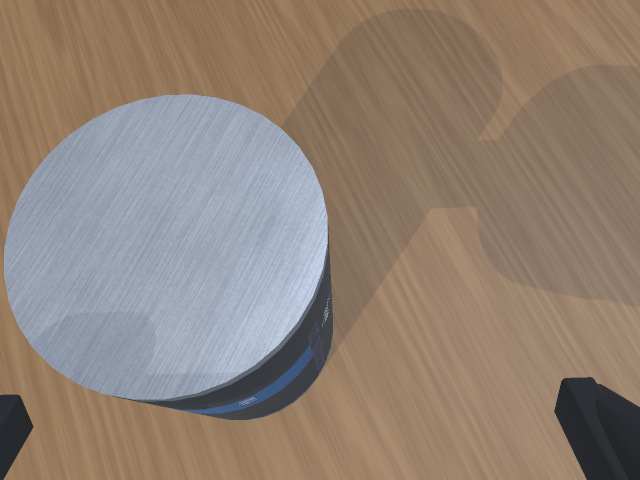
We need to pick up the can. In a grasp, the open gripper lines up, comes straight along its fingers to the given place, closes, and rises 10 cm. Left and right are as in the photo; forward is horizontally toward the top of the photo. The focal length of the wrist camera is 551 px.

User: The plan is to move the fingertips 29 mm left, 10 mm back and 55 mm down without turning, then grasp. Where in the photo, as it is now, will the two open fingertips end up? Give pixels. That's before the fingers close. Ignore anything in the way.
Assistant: (24, 454) and (392, 444)

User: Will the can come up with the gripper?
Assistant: No.
